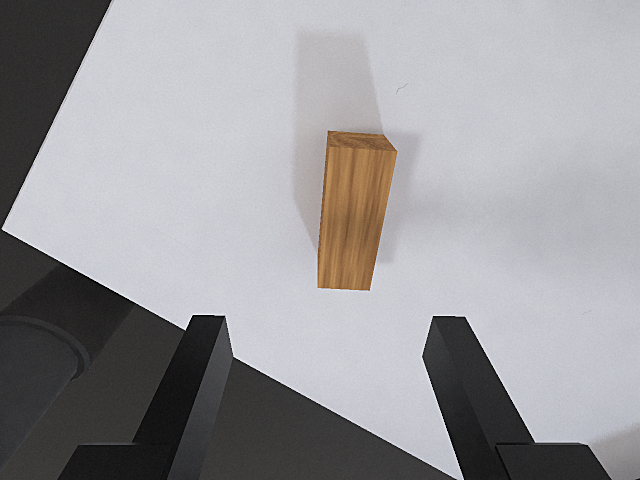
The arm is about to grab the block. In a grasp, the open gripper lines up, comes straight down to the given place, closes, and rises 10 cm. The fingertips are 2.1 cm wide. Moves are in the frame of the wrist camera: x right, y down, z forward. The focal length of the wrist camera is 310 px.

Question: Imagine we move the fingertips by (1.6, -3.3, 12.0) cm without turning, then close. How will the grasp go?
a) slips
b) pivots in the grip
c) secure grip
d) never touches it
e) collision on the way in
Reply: c

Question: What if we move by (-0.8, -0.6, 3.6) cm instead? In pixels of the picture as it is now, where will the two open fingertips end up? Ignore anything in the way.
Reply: (234, 300) and (383, 301)

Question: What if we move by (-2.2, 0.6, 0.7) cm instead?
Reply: (176, 345) and (362, 346)

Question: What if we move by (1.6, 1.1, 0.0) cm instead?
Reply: (274, 365) and (471, 365)

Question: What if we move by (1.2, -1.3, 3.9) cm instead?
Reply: (277, 284) and (423, 285)
